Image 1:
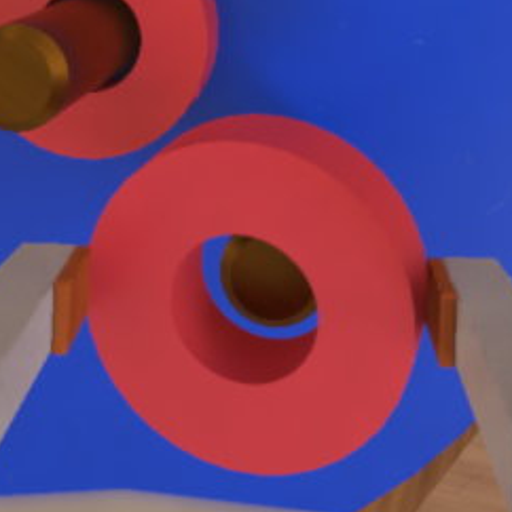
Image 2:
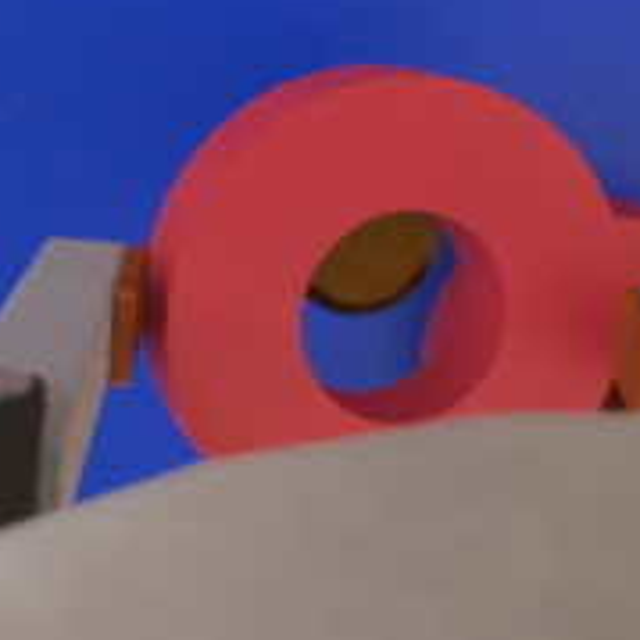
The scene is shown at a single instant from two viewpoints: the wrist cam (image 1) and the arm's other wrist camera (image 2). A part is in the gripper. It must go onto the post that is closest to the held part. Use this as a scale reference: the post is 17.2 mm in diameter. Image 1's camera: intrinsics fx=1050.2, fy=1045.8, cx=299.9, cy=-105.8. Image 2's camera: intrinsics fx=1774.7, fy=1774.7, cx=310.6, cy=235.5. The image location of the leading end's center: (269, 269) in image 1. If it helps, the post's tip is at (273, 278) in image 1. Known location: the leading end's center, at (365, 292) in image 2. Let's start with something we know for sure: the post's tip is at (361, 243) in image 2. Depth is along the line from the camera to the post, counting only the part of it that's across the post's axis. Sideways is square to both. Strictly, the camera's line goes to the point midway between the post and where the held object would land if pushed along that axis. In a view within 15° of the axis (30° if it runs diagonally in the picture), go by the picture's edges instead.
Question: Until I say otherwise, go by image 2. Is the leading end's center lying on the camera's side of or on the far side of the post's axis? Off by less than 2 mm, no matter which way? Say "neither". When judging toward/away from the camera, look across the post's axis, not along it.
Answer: Far side
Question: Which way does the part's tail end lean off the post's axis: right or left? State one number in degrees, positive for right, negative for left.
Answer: 10.6
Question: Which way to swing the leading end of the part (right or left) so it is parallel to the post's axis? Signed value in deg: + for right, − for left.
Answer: 10.6
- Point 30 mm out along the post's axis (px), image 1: (243, 372)
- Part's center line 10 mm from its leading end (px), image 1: (248, 301)
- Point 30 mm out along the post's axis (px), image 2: (407, 326)
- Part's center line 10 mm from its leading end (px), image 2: (397, 313)
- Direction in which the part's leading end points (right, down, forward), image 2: [-0.28, -0.17, 0.94]
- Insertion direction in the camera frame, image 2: [-0.11, -0.24, 0.96]
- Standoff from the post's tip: 6 mm
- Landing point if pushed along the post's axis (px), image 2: (357, 276)
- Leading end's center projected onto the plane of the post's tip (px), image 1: (274, 254)
